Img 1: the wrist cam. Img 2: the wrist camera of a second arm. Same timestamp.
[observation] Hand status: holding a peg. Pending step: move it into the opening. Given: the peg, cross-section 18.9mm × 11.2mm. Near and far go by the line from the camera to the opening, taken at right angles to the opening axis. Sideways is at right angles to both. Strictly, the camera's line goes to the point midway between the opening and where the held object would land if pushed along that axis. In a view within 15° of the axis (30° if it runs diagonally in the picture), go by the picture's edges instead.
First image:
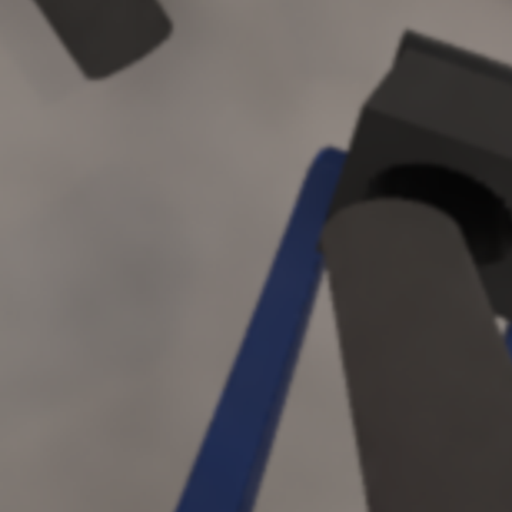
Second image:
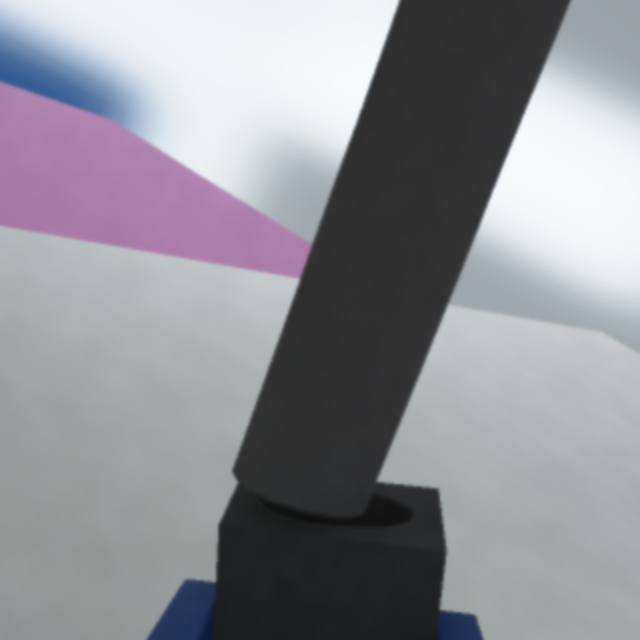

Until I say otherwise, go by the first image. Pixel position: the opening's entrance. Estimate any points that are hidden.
(440, 216)
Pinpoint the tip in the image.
(391, 236)
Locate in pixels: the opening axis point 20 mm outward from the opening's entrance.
(421, 263)
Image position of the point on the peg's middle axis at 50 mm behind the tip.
(444, 420)
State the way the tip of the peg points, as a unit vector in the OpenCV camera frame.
[-0.10, -0.35, 0.93]
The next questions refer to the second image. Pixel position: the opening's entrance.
(336, 505)
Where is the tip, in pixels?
(296, 496)
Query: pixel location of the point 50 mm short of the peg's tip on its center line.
(434, 132)
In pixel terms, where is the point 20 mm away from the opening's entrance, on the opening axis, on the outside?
(348, 365)
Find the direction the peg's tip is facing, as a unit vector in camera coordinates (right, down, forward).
[-0.32, 0.91, 0.27]
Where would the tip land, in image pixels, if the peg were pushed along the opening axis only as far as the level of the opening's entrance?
(295, 512)
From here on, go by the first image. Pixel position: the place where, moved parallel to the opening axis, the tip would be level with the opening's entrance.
(393, 231)
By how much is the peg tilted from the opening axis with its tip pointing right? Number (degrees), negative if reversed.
-15
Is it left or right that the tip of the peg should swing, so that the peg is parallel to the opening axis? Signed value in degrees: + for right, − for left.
15
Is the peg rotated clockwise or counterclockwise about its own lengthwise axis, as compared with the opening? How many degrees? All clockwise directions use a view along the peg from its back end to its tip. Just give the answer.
Counterclockwise, 12 deg
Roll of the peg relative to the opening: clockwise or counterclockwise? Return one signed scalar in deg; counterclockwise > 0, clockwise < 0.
12
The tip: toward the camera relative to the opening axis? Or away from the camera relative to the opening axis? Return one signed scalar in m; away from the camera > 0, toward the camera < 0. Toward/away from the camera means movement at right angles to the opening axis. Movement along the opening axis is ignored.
0.0046
